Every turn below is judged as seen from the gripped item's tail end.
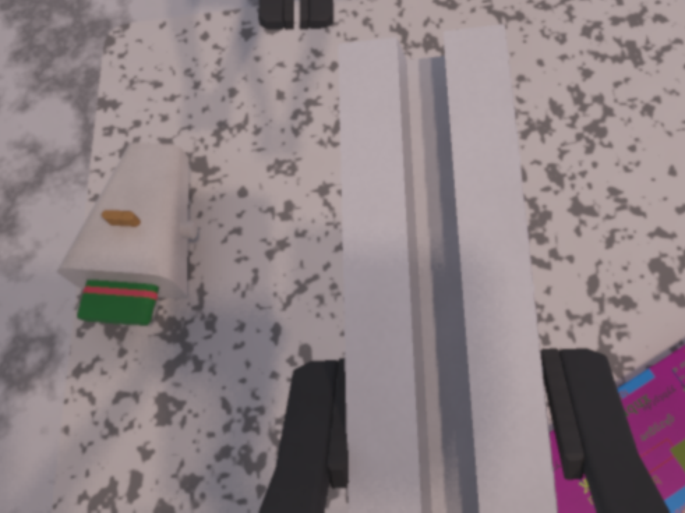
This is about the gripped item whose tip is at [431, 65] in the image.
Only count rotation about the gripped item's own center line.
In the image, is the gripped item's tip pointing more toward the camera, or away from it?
Away
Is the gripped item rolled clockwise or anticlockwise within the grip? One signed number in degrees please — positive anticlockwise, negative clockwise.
7
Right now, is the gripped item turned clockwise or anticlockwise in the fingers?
Anticlockwise
